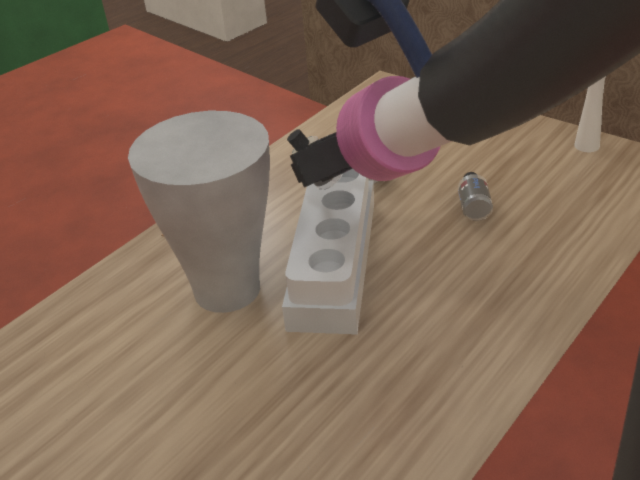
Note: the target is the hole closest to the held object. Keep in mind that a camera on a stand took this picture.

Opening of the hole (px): [338, 199]
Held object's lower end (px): [331, 179]
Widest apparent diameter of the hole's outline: 33 px
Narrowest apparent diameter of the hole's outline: 19 px
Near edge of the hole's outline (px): [339, 209]
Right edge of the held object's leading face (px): [342, 172]
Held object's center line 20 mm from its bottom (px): [316, 161]
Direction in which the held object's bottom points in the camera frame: [0.60, 0.66, 0.46]
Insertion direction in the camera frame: [0.08, 0.78, 0.62]
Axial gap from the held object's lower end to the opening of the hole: 15.9 mm
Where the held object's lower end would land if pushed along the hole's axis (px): [332, 195]
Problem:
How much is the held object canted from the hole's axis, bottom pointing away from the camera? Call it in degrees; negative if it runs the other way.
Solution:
-3.9
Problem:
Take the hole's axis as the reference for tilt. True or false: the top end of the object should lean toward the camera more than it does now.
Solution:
True
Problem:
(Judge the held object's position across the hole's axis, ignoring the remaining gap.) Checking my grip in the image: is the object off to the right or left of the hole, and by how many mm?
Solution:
Left, 4.1 mm
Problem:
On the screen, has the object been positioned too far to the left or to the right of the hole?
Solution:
It has been positioned too far to the left.
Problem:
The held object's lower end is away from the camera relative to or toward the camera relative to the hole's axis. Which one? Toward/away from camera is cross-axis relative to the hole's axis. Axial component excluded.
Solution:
Away
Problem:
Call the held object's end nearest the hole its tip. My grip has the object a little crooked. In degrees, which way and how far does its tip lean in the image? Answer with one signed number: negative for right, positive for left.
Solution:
-32.1°
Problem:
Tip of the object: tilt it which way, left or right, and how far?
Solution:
32.1° to the left
